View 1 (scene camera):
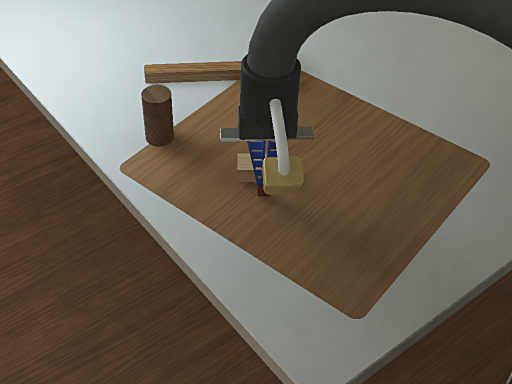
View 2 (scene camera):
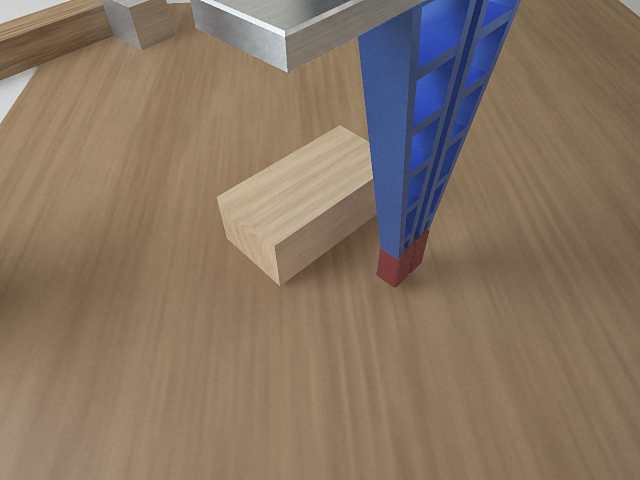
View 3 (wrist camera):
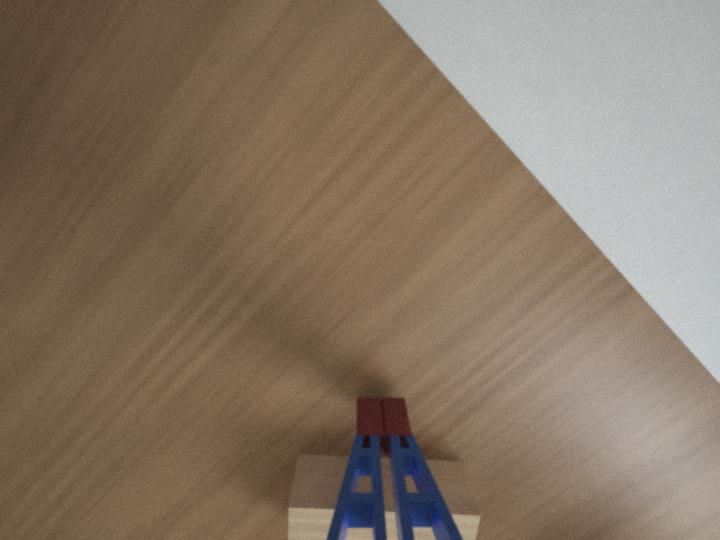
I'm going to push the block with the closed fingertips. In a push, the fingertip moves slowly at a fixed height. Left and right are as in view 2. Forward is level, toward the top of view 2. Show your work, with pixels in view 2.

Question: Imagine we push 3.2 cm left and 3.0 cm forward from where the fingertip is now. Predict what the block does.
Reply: Center of mass: [312, 199]
Path: [399, 268] to [318, 215]
The line of the push goes through the center of mass.
That leaves almost no lever to turn it.
Answer: It slides along with almost no turn.
